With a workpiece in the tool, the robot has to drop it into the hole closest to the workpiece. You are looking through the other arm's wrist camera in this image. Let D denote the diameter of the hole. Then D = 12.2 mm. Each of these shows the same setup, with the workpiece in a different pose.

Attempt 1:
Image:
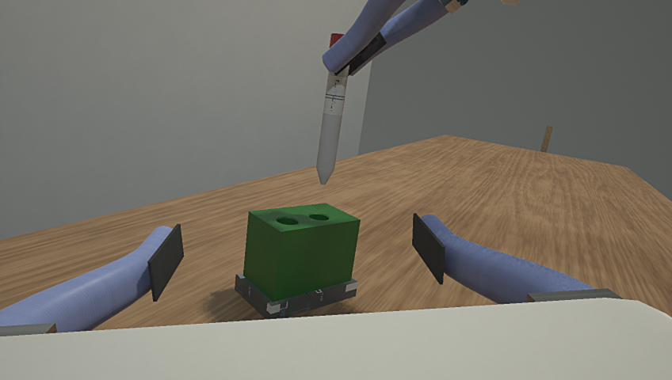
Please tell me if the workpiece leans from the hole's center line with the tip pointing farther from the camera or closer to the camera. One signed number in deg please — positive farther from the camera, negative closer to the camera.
-0.6
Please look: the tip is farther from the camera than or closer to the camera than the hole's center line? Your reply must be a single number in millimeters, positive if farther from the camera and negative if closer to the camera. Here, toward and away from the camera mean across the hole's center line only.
-2
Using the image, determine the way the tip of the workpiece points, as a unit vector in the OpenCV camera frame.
[-0.14, 0.96, 0.24]
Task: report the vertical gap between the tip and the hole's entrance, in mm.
20

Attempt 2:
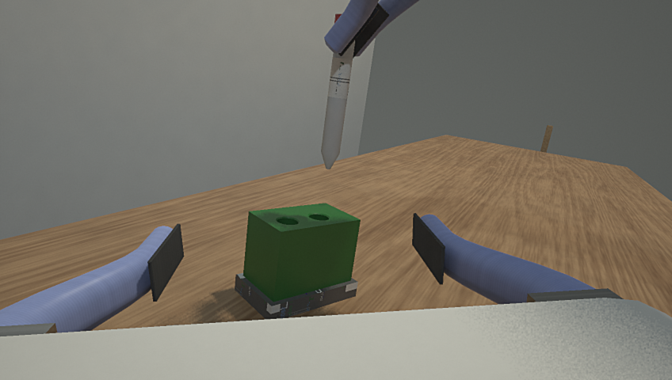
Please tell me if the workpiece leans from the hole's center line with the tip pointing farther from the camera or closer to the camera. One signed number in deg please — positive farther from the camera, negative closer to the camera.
2.1
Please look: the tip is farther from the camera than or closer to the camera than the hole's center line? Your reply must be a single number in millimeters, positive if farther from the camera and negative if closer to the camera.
-2
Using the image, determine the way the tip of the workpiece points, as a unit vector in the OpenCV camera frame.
[-0.13, 0.95, 0.29]
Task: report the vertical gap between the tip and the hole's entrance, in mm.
30

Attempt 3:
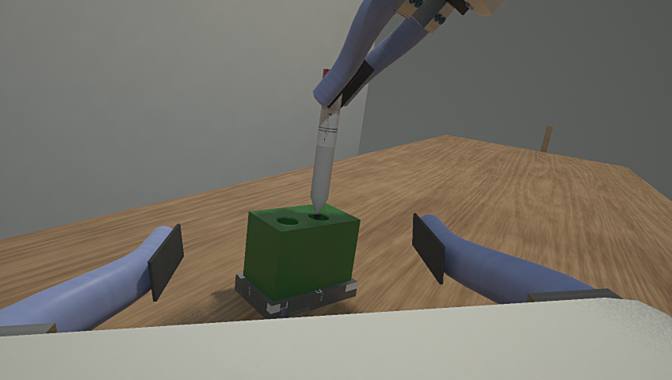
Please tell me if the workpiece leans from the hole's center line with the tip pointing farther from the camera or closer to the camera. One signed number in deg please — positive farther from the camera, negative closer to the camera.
0.0
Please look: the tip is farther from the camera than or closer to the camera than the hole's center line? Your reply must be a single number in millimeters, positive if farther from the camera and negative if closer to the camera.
1
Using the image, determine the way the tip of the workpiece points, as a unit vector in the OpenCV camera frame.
[-0.13, 0.96, 0.25]
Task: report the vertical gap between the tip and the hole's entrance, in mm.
2

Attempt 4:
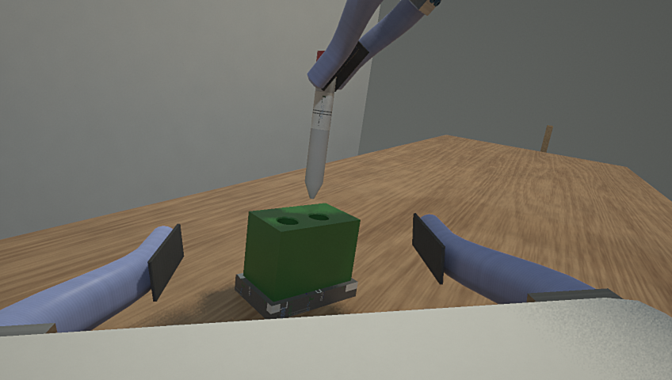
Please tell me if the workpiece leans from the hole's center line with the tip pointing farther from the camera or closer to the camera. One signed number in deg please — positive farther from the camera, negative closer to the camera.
-2.8
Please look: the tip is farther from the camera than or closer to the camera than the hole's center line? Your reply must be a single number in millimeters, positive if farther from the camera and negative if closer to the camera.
-2
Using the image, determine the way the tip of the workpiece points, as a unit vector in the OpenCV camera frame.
[-0.13, 0.97, 0.20]
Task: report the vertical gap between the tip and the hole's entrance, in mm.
11

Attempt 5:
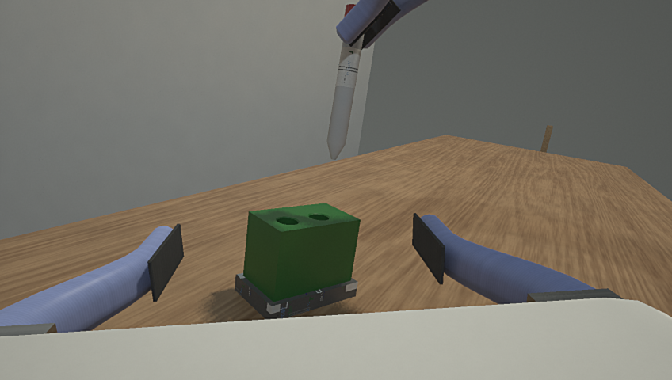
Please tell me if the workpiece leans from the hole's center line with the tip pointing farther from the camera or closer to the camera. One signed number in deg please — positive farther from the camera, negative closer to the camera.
-3.0
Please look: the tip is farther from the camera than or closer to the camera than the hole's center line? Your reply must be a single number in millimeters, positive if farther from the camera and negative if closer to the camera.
-2
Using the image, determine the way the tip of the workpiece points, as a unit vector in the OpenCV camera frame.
[-0.16, 0.97, 0.20]
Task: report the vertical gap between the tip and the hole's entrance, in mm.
36

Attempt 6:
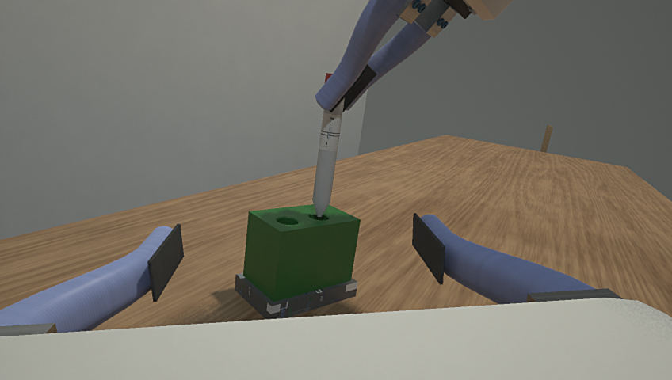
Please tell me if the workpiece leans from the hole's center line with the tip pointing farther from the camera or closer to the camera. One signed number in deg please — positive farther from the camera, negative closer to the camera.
0.0
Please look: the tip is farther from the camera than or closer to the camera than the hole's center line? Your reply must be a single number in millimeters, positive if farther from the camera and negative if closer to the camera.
0
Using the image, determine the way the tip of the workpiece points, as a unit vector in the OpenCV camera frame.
[-0.13, 0.96, 0.25]
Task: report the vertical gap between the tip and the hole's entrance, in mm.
0
